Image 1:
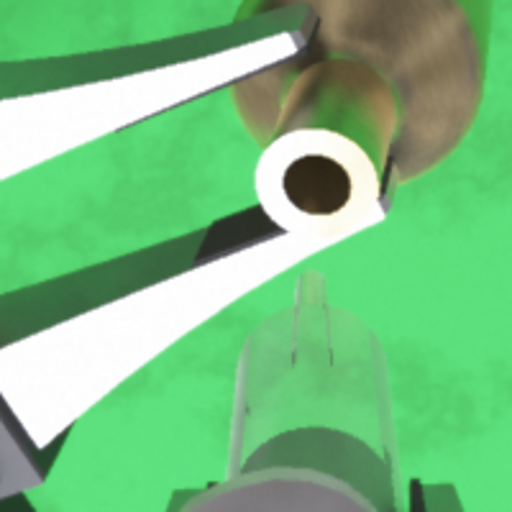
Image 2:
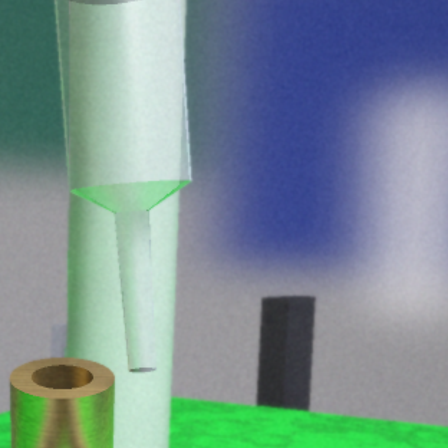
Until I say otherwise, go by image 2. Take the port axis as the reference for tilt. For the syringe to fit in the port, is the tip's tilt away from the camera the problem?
No
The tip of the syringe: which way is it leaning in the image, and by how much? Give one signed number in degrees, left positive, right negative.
-5°
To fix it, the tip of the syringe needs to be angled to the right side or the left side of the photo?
It needs to be angled to the left side.
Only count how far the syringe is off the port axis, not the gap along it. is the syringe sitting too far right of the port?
yes
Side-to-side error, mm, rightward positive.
9.9 mm
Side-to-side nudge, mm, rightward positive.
-9.9 mm
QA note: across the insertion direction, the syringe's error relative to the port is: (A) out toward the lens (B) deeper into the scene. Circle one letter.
A
